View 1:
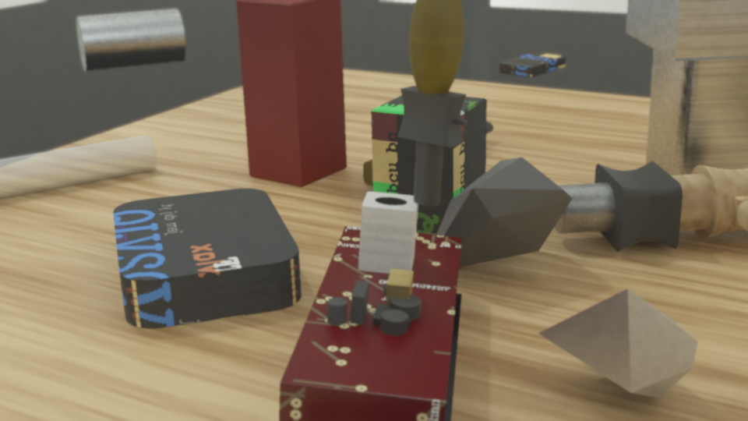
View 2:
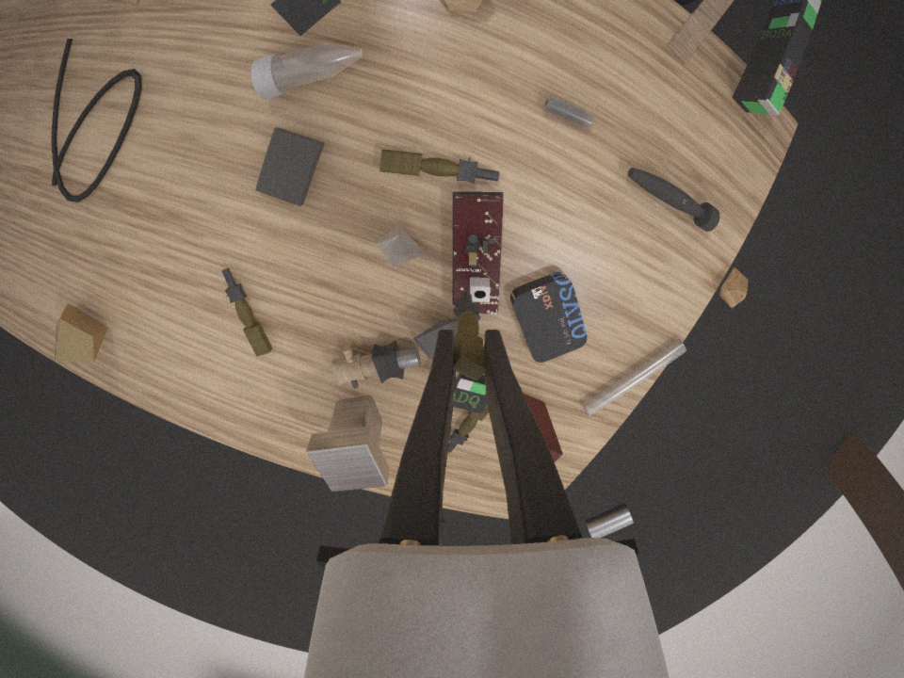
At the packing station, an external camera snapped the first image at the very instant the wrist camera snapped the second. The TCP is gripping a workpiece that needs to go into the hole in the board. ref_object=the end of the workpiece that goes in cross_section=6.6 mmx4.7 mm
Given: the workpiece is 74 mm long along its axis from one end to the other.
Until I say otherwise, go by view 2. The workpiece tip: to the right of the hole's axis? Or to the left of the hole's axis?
Left
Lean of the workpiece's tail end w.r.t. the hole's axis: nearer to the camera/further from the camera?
Further
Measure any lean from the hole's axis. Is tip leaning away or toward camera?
toward
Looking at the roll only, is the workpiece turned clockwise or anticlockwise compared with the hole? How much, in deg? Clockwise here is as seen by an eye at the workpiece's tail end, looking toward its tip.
Clockwise, 30.5°
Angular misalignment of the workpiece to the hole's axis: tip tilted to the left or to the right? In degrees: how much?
Left, 1.4°
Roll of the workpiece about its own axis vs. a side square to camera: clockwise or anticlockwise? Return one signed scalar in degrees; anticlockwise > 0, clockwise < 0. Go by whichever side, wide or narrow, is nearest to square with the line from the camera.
-33.2
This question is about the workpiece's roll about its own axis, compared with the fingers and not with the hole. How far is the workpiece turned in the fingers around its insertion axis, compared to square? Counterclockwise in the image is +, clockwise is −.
-30.4°
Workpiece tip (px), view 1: (426, 202)
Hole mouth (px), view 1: (390, 201)
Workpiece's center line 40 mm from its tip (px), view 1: (437, 24)
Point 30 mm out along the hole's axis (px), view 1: (400, 71)
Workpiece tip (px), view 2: (466, 294)
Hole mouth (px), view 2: (480, 294)
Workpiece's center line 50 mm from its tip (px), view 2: (468, 340)
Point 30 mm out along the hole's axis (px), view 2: (481, 316)
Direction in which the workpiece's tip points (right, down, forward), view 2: [0.01, -0.55, 0.84]
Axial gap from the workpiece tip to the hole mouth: 0.3 mm
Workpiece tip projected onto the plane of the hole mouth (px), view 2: (466, 294)
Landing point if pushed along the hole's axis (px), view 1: (426, 204)
